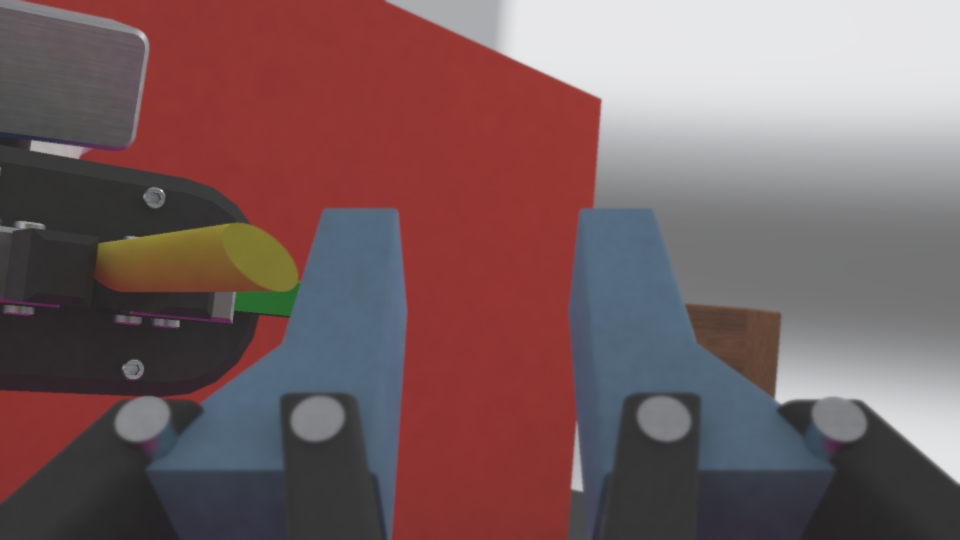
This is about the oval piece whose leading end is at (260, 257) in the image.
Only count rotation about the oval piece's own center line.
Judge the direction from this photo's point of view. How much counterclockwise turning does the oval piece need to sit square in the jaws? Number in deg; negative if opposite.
30
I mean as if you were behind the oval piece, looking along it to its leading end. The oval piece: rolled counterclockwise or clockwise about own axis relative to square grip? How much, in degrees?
Counterclockwise, 30°
